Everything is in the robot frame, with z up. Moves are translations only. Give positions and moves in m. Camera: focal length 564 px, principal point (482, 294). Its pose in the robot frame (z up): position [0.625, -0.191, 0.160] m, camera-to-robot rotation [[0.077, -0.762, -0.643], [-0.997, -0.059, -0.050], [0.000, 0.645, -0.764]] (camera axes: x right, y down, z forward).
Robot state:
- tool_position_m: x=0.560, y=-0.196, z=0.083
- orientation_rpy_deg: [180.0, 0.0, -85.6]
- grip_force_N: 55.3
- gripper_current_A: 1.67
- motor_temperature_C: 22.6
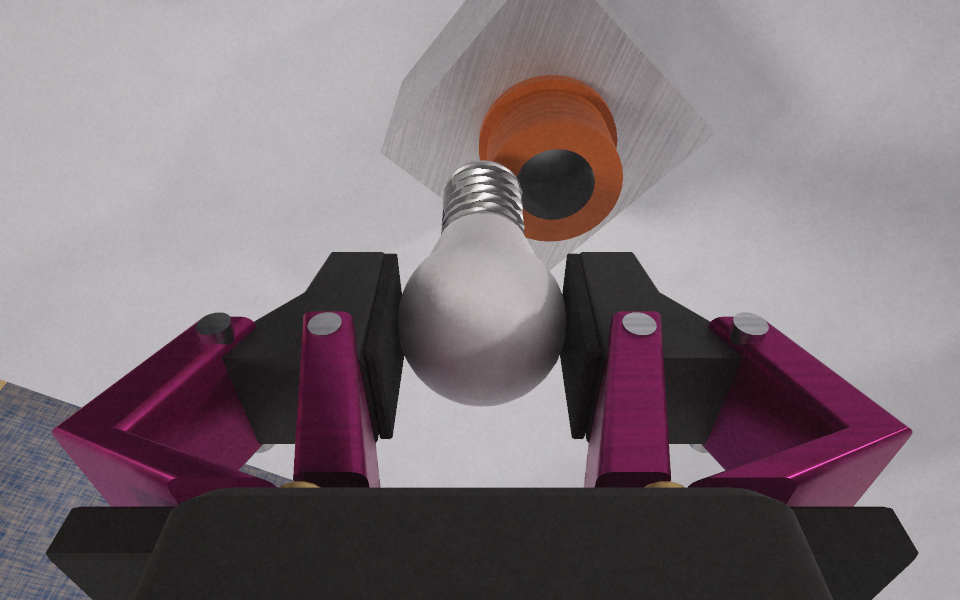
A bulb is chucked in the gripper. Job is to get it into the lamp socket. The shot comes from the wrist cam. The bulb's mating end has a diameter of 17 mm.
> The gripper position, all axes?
x=0.560, y=-0.196, z=0.083
